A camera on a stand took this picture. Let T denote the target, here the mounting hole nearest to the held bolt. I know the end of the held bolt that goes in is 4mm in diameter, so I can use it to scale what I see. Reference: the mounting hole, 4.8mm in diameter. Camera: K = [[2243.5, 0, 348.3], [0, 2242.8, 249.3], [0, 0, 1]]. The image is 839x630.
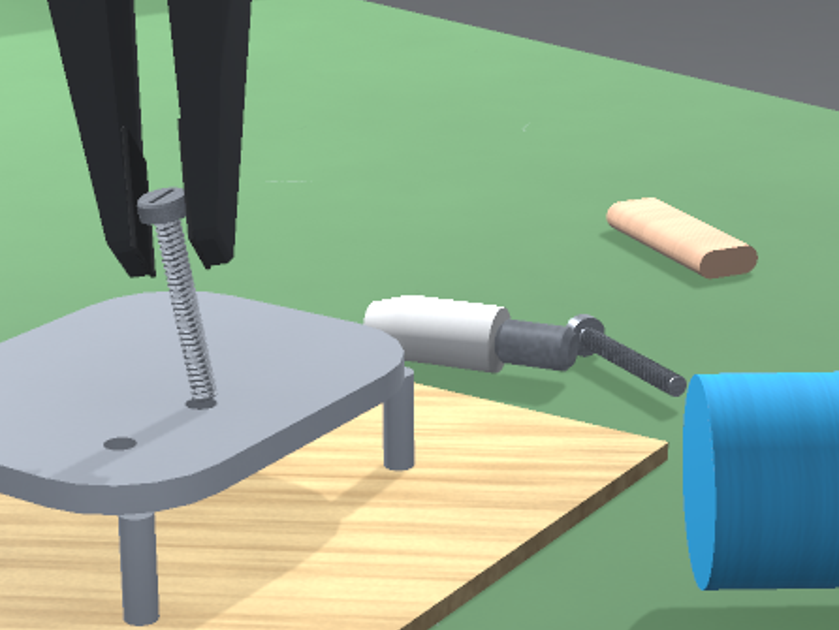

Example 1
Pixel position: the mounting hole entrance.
[201, 403]
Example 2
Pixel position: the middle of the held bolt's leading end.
[204, 396]
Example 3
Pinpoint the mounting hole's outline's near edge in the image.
[201, 409]
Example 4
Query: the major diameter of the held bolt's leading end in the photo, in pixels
26
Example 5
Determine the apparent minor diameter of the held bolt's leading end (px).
11
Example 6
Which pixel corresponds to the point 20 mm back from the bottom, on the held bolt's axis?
[178, 272]
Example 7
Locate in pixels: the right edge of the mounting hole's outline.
[217, 402]
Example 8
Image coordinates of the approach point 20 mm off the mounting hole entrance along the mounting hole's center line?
[196, 275]
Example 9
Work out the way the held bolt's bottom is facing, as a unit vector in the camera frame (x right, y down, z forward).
[0.17, 0.92, 0.36]
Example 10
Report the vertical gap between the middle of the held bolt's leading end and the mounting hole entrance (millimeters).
1.4
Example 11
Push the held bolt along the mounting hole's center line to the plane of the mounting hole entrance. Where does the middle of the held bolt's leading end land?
[205, 404]
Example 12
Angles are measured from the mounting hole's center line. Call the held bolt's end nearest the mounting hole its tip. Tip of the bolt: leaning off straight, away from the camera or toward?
Away
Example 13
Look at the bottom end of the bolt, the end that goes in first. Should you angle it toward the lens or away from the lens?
toward
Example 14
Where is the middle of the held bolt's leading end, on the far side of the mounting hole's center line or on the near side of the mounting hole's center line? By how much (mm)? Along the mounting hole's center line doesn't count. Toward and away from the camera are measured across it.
0.6 mm to the near side
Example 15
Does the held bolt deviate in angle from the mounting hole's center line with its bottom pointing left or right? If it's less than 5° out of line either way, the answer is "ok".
Right
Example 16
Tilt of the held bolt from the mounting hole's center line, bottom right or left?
Right
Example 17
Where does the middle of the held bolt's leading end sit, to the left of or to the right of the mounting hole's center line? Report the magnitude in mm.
0.6 mm right
